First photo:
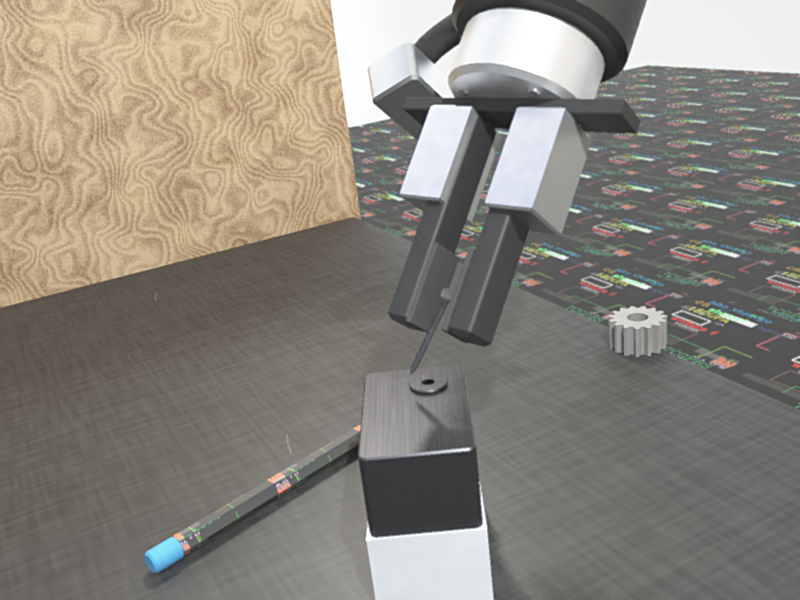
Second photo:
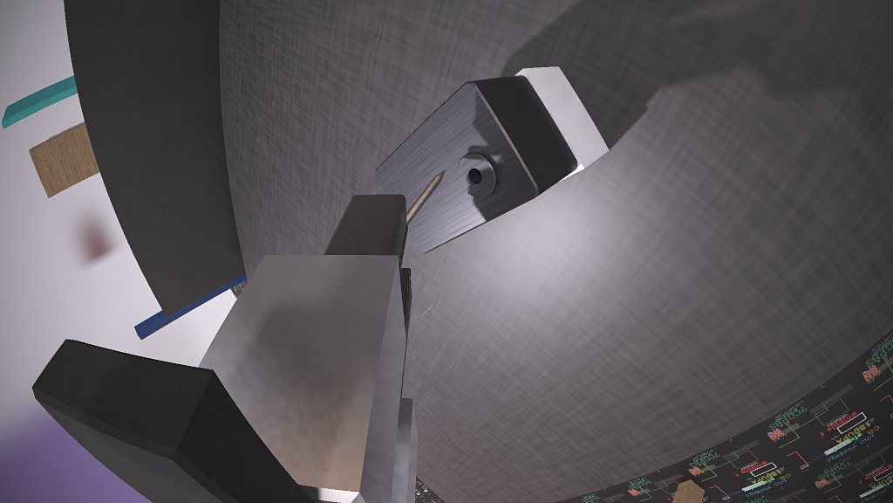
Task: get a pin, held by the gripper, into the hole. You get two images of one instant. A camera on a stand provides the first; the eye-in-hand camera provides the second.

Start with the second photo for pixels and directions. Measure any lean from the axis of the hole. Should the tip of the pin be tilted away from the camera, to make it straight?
Yes
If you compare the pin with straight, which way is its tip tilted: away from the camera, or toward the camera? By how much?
Toward the camera, 21 degrees
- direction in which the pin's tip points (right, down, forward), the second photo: [0.56, -0.79, 0.22]
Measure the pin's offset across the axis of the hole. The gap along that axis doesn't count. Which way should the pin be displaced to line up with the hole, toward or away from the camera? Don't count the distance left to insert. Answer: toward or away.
toward
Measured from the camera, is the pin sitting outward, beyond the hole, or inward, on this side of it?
Outward
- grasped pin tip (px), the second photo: (444, 170)
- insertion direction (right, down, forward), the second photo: [0.64, -0.42, 0.64]
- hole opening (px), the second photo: (475, 176)
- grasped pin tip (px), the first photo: (410, 374)
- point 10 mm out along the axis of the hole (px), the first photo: (425, 360)
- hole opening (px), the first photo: (428, 382)
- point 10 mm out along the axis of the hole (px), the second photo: (457, 185)
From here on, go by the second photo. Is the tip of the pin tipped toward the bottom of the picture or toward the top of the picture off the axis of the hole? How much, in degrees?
up, 26°
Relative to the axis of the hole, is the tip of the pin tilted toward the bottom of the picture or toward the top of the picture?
up
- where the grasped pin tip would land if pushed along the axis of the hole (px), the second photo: (457, 165)
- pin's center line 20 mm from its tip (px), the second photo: (410, 215)
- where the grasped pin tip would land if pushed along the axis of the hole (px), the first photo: (412, 388)
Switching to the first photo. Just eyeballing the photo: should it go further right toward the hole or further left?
It should go further right.
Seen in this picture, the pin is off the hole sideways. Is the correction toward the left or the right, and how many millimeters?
Toward the right, 7.0 mm
